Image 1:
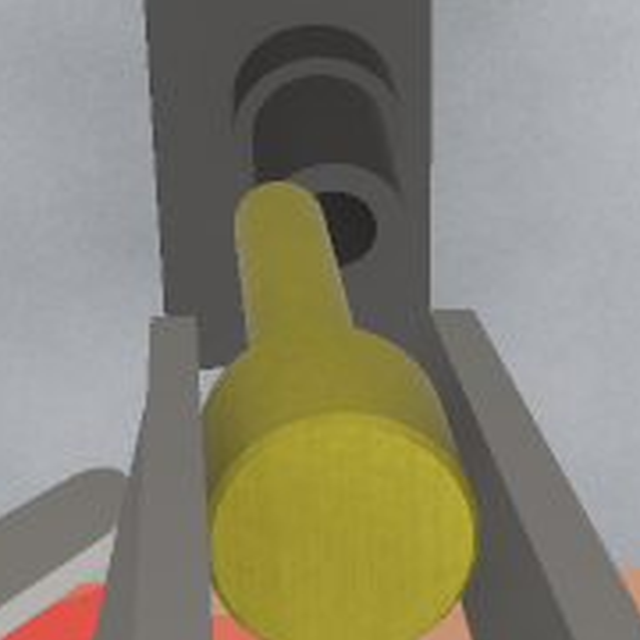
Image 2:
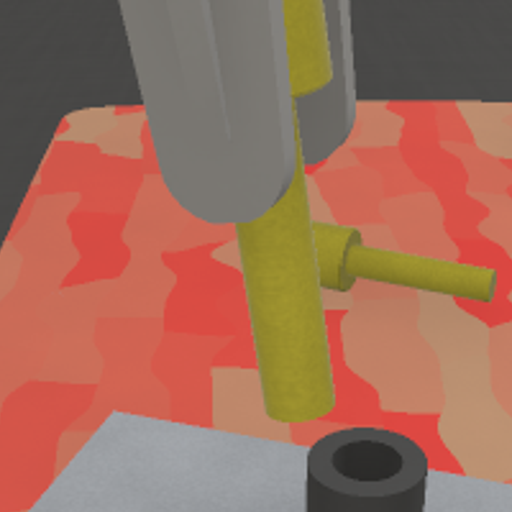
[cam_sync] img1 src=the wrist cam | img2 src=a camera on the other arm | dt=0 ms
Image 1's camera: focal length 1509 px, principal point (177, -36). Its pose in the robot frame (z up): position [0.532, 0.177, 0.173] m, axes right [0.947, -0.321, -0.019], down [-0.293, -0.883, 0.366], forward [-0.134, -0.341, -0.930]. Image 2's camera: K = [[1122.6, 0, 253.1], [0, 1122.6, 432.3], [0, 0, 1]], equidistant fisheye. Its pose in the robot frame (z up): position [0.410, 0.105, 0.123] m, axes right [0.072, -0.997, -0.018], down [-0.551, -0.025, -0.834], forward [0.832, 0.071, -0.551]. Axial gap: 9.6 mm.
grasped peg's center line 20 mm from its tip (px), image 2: (275, 236)

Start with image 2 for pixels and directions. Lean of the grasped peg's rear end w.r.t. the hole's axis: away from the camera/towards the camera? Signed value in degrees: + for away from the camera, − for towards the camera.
4.4

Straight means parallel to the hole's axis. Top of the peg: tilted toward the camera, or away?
Away
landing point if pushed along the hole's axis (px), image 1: (274, 170)

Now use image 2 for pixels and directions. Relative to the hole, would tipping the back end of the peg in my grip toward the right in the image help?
Yes
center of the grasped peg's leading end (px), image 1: (279, 223)
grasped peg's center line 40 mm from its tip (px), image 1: (327, 470)
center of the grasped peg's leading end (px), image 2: (300, 405)
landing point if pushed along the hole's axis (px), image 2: (299, 475)
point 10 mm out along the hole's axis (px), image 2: (370, 388)
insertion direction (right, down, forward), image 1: [0.02, -0.37, 0.93]
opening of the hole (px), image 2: (367, 460)
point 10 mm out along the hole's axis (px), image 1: (340, 288)

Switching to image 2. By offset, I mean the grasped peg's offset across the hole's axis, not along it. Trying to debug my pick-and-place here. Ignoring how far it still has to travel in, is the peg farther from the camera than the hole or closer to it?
Closer

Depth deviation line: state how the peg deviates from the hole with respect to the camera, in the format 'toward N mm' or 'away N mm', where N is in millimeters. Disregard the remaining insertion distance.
toward 3 mm
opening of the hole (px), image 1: (332, 229)
